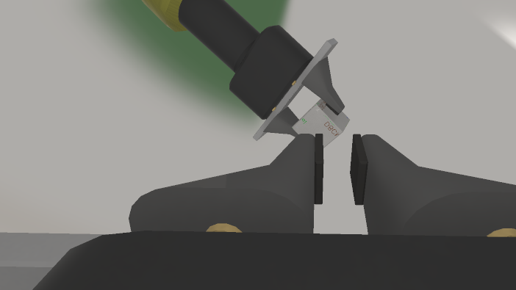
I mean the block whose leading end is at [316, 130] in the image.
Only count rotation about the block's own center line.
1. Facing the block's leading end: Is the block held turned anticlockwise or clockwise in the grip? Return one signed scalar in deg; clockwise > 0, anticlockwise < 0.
+5
